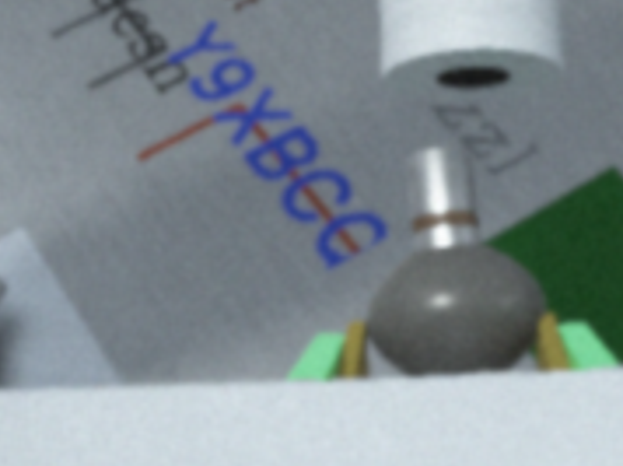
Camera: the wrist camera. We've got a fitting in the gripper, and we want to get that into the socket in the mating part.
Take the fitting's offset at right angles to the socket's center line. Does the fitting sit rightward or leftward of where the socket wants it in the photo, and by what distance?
Leftward, 4.1 mm
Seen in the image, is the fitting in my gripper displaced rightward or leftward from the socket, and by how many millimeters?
Leftward, 4.1 mm
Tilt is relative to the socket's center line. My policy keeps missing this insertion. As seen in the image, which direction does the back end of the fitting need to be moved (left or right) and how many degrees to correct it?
Left, 3.8 degrees
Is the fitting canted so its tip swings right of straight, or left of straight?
Left
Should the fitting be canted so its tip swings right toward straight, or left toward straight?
Right
